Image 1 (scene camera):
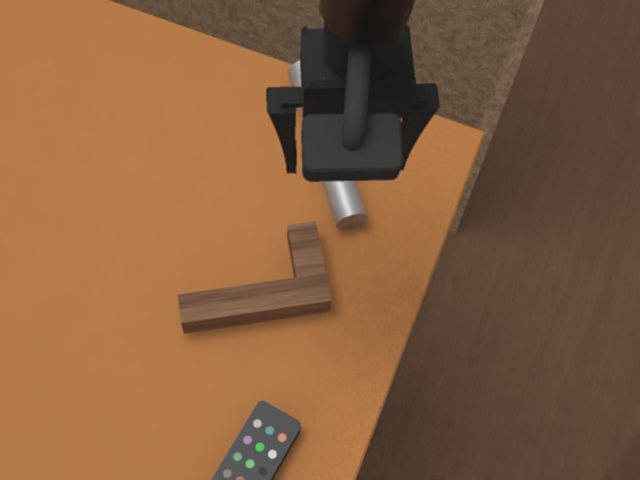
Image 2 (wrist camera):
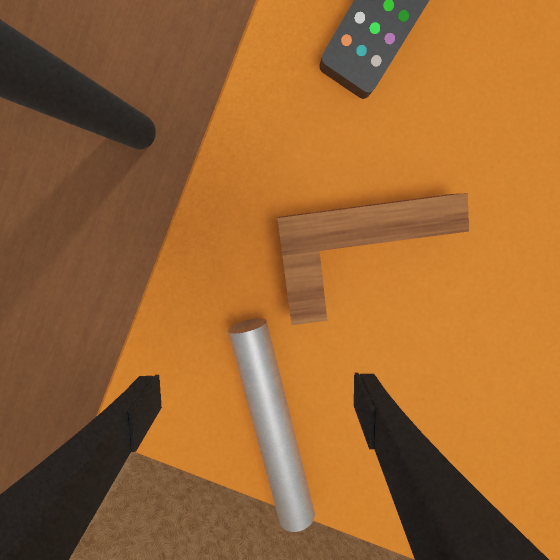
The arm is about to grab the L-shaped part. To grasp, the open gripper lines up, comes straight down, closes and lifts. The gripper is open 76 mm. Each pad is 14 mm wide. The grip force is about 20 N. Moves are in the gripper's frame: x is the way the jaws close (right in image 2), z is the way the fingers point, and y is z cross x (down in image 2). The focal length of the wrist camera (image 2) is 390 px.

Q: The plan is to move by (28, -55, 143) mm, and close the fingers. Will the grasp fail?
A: Yes.
